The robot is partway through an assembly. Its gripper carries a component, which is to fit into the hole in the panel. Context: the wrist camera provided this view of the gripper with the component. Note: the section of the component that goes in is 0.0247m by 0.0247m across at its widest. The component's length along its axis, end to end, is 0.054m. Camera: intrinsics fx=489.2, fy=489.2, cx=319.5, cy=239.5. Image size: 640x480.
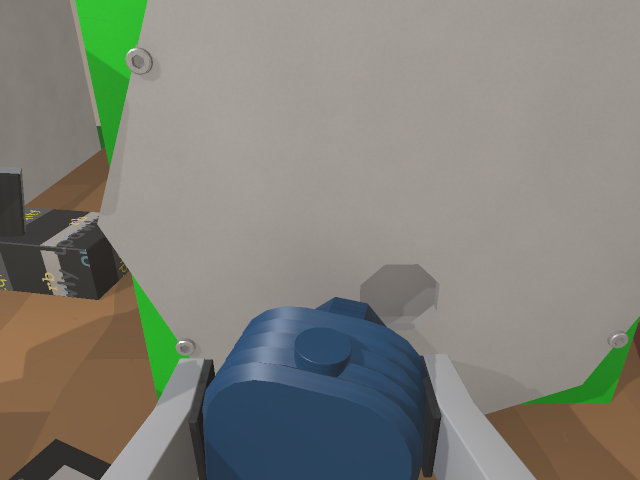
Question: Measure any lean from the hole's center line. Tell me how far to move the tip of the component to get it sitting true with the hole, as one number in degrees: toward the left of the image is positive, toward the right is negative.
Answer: 13.9°
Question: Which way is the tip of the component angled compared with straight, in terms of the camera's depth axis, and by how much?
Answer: Away from the camera, 4.6°
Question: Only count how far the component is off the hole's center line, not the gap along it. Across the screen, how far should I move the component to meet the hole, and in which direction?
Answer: 18.2 mm to the right
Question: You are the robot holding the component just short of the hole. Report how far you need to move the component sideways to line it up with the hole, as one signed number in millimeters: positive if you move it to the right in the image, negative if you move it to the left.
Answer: +18.2 mm
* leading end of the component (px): (347, 331)
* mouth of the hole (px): (399, 298)
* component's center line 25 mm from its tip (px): (330, 386)
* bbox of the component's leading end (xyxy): [310, 297, 386, 363]
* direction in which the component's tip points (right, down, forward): [0.23, -0.41, 0.88]
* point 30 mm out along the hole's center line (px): (417, 359)
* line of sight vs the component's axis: 36.7°
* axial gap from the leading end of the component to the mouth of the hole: 11.2 mm
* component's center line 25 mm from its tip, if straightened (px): (353, 389)
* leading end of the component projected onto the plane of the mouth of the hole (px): (344, 310)
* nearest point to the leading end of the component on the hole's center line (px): (405, 318)
